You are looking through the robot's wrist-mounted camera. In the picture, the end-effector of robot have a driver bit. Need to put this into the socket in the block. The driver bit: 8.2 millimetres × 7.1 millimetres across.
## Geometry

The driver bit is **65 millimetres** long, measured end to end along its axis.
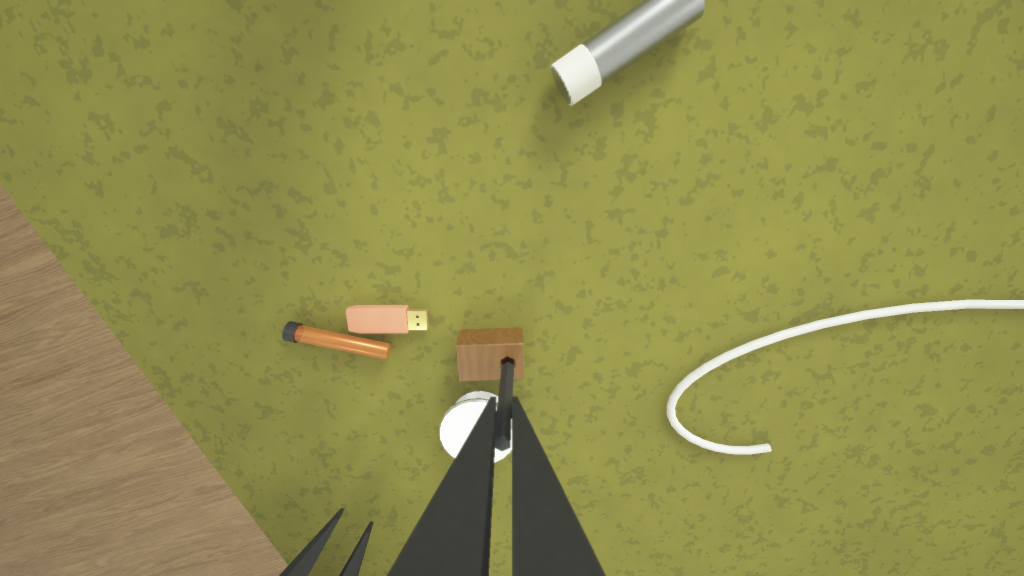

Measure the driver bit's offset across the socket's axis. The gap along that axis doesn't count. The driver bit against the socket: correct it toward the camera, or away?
toward the camera
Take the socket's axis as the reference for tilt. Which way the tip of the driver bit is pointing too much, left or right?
It points too much to the right.
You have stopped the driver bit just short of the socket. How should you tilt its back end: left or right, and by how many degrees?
Right, 2°
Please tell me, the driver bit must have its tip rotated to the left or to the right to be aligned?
To the left.
